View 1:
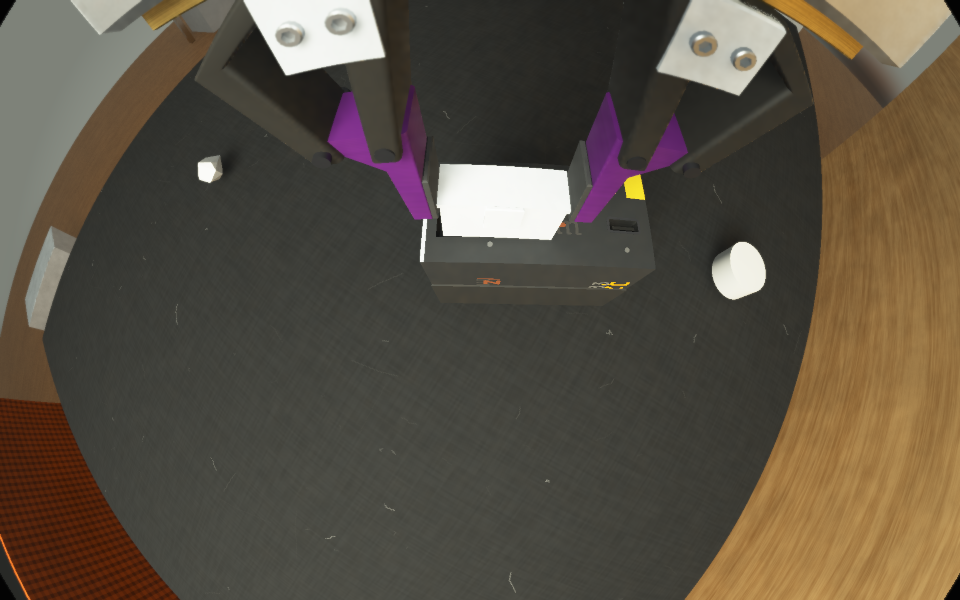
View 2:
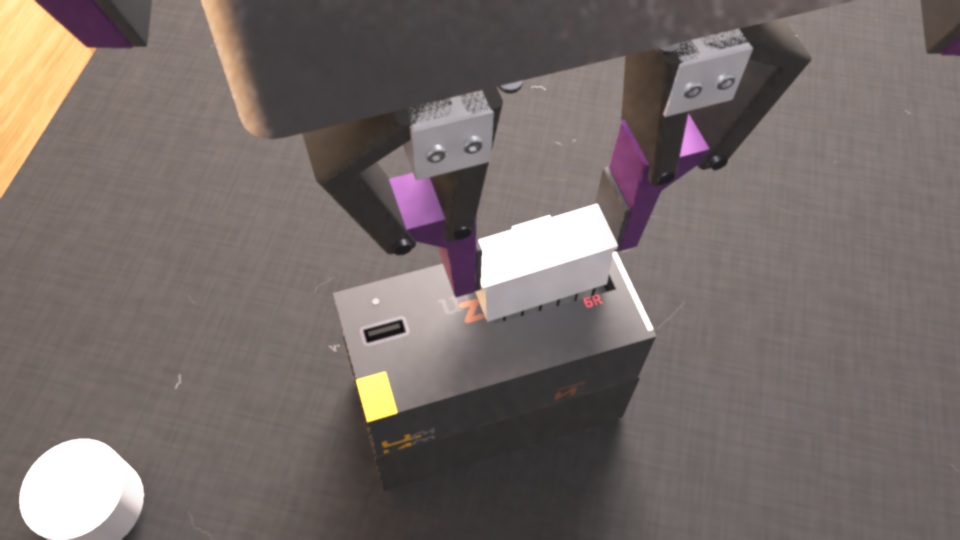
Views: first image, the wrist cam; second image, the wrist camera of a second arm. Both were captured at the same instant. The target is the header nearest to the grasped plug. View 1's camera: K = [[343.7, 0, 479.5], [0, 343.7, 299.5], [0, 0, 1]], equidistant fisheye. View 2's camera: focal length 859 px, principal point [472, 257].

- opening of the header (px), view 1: [490, 218]
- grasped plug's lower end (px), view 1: [497, 219]
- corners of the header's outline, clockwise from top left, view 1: [438, 200], [542, 202], [544, 239], [435, 236]
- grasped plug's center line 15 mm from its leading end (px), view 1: [502, 199]
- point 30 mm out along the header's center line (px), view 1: [492, 174]
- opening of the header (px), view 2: [547, 285]
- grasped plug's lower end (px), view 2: [539, 283]
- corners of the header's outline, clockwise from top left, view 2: [479, 282], [597, 249], [616, 289], [495, 323]
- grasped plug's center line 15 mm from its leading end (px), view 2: [540, 259]
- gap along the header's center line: 1.3 mm
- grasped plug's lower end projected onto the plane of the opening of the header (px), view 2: [538, 285]
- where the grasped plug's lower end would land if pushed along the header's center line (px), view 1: [497, 221]
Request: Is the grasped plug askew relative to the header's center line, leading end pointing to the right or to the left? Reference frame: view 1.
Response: left
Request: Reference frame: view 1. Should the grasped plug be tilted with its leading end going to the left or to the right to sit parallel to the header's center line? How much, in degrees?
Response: right, 3°
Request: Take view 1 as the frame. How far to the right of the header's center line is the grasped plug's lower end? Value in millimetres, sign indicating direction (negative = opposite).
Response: 2.8
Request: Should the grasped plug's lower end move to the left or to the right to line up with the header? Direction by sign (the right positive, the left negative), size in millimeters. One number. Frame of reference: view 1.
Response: -2.8
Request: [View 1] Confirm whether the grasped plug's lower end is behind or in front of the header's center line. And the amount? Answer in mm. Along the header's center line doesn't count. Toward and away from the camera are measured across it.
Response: in front, 0.8 mm
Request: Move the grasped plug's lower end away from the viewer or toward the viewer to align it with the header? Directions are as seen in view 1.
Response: away
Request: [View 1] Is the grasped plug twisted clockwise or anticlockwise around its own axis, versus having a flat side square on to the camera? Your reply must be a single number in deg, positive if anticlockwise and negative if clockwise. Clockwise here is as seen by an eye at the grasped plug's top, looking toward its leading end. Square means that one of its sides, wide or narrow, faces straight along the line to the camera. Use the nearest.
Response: 11
